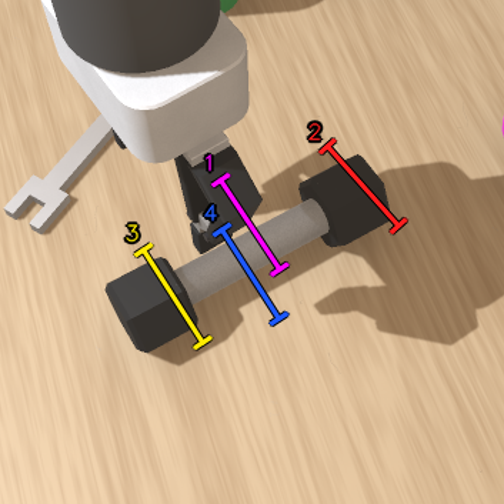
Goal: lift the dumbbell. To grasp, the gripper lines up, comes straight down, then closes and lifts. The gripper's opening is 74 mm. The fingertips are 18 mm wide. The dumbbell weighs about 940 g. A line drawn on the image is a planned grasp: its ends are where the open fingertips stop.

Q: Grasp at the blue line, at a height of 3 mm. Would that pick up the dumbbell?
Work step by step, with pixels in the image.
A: Open fingertips: (221, 229) and (278, 318)
Way in: clear.
The fingers overlap it by 33 mm from their tips.
Width at the pads: 23 mm
Once gripped, the pads press on it head-on.
Weight: about 940 g
Center of mass: (250, 251), 3 mm horizontally from the middle of where it's gripped
The pads can hold that.
Answer: Yes
